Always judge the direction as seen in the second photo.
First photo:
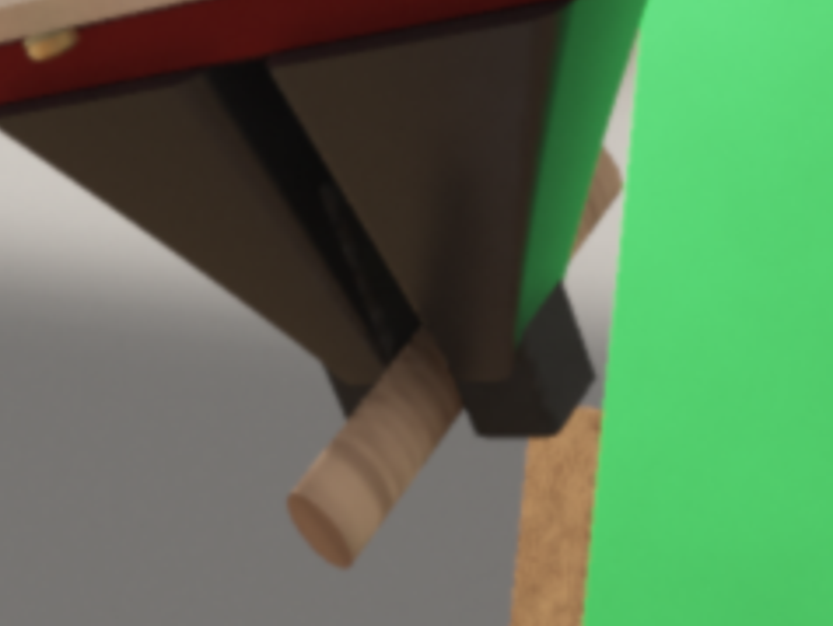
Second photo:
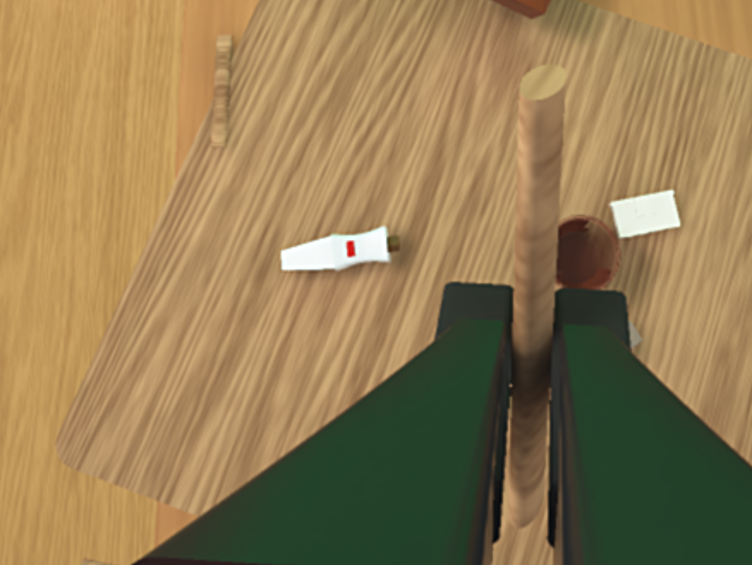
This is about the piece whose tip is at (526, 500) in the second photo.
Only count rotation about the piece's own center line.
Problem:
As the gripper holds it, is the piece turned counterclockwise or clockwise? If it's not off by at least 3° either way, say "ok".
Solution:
clockwise
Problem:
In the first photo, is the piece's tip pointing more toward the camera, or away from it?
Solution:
toward
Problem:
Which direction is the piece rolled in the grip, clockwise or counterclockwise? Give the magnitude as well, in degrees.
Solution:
clockwise, 15.9°
